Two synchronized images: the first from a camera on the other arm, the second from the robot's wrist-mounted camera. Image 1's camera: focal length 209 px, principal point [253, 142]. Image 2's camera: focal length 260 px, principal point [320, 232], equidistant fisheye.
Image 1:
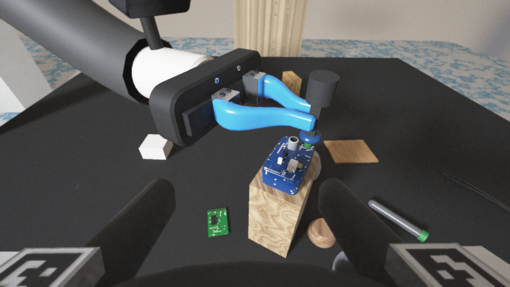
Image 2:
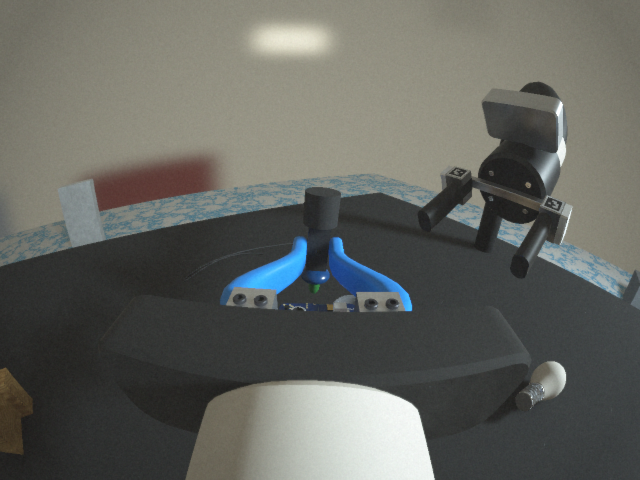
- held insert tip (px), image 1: [307, 147]
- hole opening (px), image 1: [293, 139]
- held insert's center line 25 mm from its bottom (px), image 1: [312, 126]
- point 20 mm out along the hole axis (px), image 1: [297, 122]
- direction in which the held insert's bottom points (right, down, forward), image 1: [0.01, 0.74, 0.68]
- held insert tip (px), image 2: [313, 291]
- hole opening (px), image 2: [298, 310]
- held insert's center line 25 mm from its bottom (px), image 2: [316, 260]
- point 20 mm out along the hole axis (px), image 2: [297, 285]
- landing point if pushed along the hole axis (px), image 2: [313, 295]
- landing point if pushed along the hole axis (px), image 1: [306, 150]

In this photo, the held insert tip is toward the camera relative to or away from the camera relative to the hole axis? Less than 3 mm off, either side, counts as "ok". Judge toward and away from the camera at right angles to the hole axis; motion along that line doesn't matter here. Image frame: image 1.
toward

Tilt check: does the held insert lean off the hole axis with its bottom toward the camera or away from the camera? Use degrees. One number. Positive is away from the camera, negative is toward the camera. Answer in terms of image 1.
3

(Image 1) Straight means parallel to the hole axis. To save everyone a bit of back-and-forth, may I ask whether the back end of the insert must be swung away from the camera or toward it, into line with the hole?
Away
